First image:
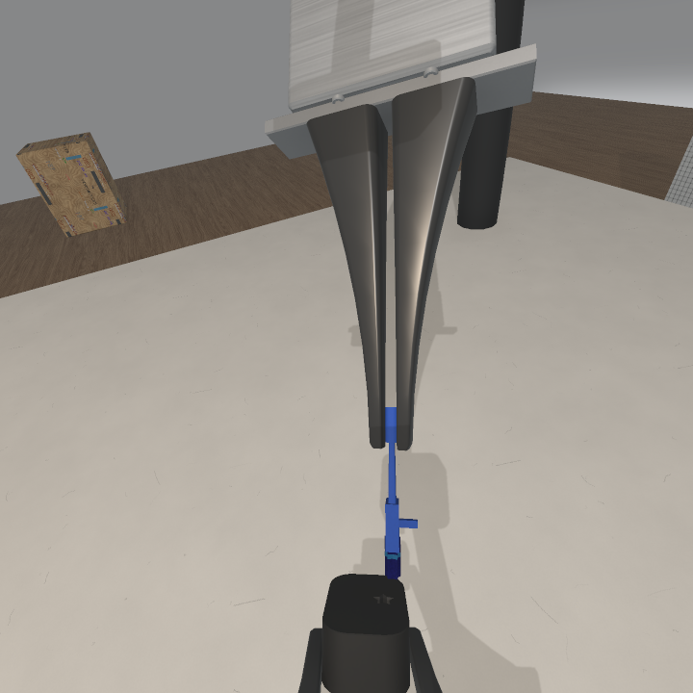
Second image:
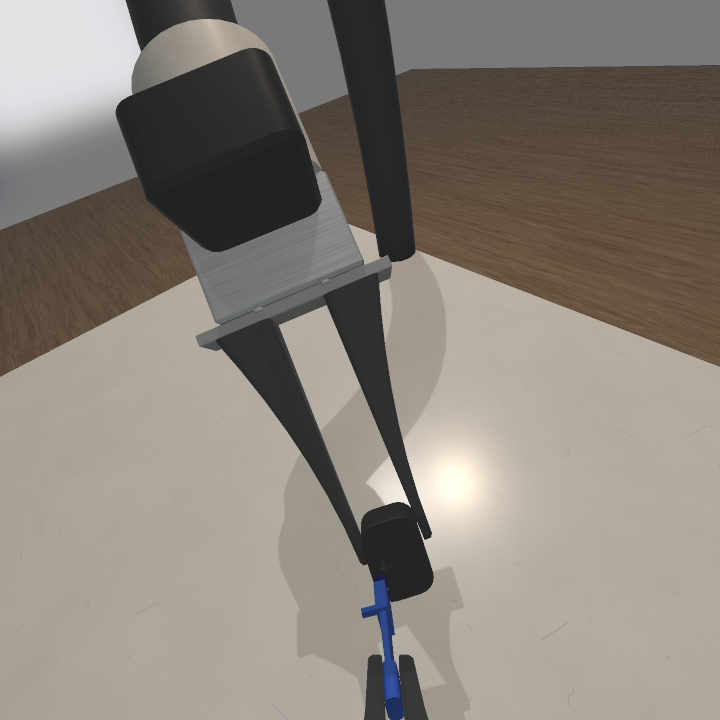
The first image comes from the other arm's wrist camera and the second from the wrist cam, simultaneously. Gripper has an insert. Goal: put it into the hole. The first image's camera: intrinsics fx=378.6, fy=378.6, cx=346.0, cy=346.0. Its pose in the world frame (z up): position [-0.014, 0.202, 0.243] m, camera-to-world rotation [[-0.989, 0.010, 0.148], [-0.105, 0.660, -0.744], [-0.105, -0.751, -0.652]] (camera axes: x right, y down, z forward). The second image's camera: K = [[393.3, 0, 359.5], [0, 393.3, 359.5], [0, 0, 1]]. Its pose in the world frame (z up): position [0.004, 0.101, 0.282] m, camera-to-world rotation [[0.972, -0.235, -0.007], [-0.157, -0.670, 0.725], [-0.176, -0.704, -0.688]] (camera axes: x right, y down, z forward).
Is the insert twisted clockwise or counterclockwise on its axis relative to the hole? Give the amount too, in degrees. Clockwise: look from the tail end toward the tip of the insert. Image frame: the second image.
4° clockwise

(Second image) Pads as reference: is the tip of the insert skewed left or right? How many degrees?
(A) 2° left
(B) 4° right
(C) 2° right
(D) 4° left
A

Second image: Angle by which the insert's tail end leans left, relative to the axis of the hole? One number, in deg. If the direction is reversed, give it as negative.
-1

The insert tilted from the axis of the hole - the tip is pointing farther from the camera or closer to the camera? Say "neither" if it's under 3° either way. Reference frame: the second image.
Closer

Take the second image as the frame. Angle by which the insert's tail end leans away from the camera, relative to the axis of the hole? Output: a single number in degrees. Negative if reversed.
+4

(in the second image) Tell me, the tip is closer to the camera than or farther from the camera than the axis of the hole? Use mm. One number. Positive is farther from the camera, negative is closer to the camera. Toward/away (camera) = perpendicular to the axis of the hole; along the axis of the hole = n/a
+1.7

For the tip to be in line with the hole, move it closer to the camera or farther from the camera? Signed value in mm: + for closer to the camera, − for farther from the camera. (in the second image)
+1.7
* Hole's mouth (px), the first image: [383, 599]
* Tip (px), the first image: [392, 576]
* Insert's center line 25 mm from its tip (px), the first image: [392, 497]
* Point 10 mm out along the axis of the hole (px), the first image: [383, 566]
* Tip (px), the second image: [380, 578]
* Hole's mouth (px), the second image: [385, 565]
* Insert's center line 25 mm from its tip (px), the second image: [385, 624]
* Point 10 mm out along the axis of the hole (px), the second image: [387, 578]
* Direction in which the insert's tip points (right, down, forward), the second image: [-0.02, -0.10, 0.99]
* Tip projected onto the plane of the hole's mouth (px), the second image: [379, 569]
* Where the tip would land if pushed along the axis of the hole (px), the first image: [392, 598]
